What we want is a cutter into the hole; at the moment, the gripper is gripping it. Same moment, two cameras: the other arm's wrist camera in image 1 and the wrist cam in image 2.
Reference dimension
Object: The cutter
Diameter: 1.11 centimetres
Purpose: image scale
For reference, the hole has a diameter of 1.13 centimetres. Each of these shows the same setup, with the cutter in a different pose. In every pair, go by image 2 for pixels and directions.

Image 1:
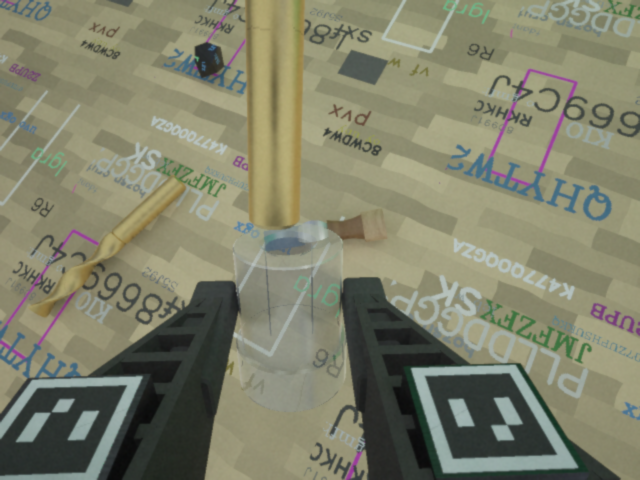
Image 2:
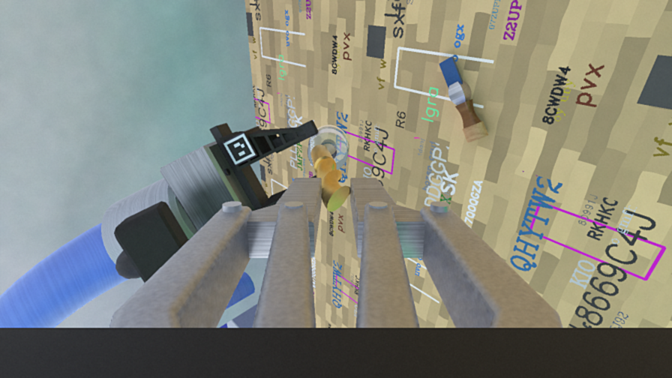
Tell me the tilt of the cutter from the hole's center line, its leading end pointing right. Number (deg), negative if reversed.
-6
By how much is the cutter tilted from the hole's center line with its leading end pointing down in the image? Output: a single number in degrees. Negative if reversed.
0
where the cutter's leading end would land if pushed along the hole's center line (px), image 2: (320,151)
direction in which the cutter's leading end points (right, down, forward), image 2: [-0.11, -0.25, 0.96]
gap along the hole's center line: 6 mm

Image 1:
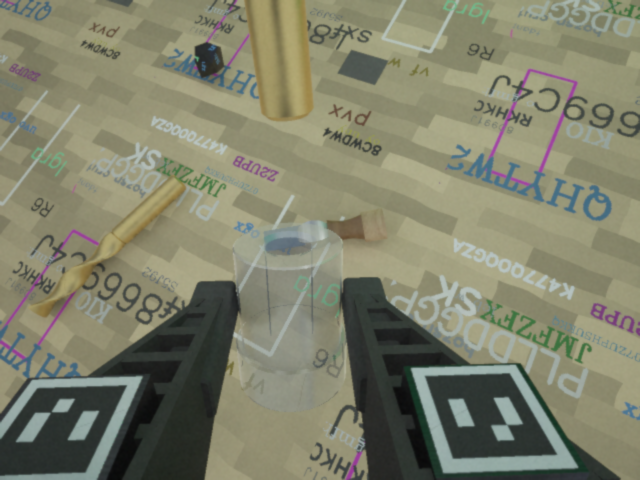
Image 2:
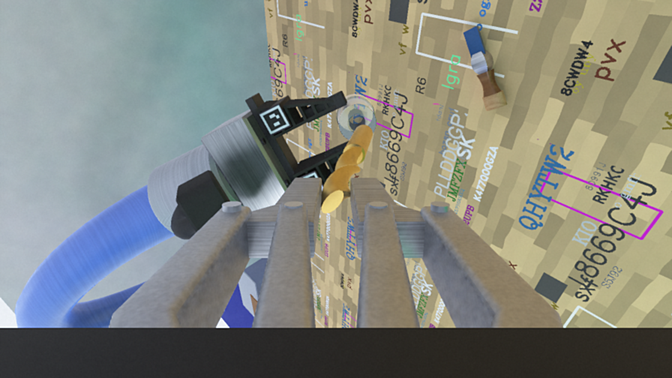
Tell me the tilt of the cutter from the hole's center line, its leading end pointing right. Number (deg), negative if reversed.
10
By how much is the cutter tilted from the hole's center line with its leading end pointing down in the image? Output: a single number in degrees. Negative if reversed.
0
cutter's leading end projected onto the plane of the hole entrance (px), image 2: (360,123)
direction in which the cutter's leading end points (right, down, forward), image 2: [0.18, -0.38, 0.91]
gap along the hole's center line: 29 mm

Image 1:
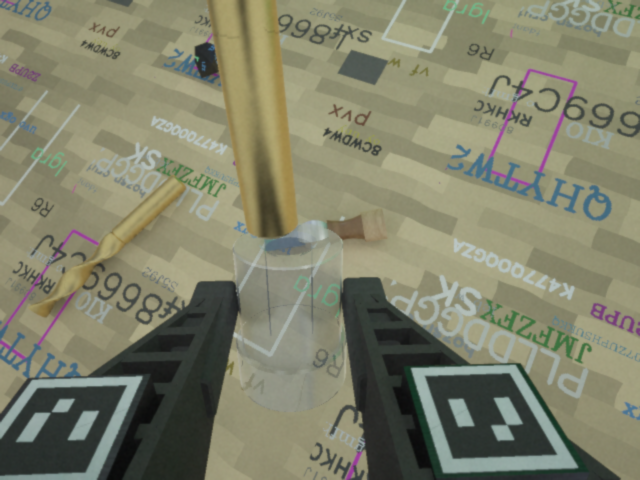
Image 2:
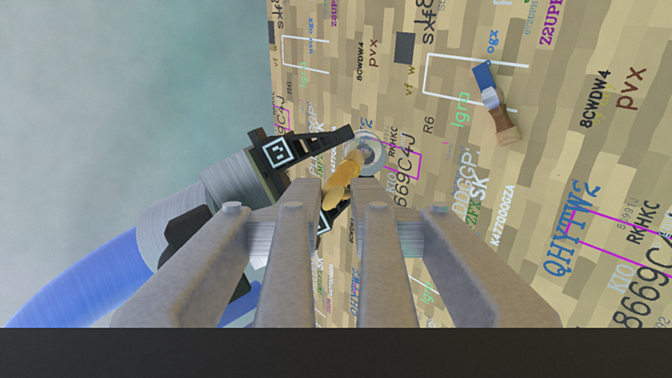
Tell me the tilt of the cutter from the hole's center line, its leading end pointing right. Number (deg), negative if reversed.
8
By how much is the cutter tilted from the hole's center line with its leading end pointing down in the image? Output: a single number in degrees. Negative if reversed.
0
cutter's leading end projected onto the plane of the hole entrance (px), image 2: (355,156)
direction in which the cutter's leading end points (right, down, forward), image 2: [0.13, -0.22, 0.97]
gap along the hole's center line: 6 mm
